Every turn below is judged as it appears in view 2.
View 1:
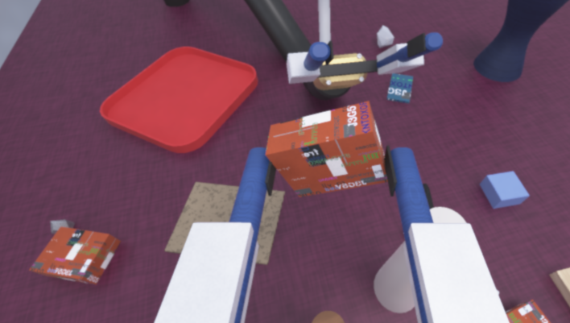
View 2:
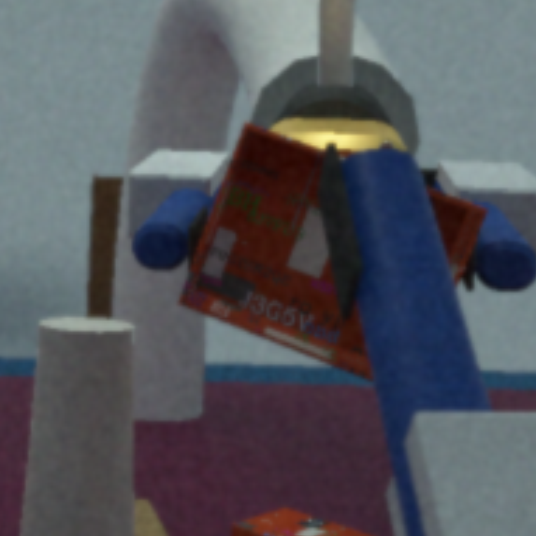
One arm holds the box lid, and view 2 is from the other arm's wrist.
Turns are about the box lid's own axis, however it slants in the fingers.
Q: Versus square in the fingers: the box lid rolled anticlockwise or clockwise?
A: Clockwise
